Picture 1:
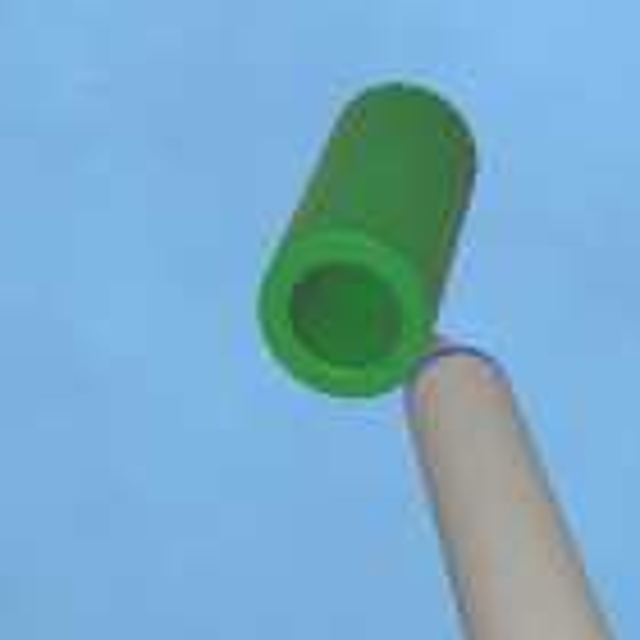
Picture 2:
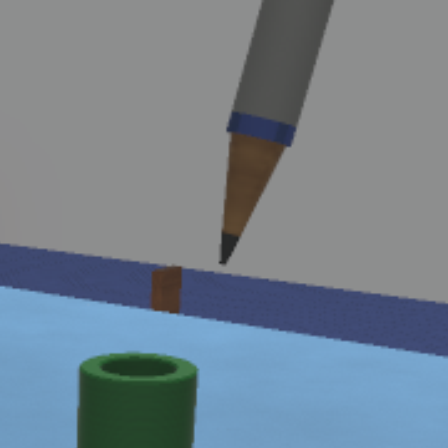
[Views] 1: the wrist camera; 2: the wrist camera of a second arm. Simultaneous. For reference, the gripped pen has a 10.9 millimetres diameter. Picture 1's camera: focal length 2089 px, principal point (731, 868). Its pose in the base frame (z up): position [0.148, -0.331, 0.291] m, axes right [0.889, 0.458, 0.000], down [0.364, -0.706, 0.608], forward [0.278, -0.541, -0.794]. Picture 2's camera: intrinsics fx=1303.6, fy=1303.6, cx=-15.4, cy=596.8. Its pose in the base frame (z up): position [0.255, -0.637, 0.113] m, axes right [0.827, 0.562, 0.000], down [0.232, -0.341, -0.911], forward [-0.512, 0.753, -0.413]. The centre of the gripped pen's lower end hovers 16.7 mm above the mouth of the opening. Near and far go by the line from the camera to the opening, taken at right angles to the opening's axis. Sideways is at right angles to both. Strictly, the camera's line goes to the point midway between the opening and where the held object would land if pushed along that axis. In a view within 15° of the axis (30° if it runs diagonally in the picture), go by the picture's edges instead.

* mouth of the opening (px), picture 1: (344, 319)
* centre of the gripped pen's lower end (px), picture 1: (438, 339)
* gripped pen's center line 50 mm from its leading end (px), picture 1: (492, 502)
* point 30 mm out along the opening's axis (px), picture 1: (303, 432)
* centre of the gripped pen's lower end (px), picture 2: (222, 264)
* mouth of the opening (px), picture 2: (138, 366)
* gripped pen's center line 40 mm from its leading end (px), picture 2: (294, 12)
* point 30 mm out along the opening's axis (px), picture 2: (147, 184)
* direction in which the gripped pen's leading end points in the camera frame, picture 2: [-0.23, 0.92, 0.33]
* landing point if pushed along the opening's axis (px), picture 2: (215, 362)
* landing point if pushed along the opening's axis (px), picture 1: (454, 281)
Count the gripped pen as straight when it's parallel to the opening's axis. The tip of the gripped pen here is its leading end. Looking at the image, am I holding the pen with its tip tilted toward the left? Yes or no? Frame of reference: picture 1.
Yes
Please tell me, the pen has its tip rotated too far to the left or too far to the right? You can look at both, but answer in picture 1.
Too far to the left.
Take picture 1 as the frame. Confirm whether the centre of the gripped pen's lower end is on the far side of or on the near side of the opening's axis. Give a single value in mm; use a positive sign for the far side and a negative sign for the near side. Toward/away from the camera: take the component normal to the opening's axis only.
-9.3
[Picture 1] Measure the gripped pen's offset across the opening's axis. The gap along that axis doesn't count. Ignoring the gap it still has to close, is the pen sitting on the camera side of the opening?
Yes
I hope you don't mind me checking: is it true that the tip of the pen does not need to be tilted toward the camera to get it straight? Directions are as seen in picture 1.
No
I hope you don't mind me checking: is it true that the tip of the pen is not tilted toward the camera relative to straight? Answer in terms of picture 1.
Yes
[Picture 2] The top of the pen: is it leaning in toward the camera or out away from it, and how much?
Out away from the camera, 7 degrees
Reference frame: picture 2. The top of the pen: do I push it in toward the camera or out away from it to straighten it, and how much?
In toward the camera, 7 degrees
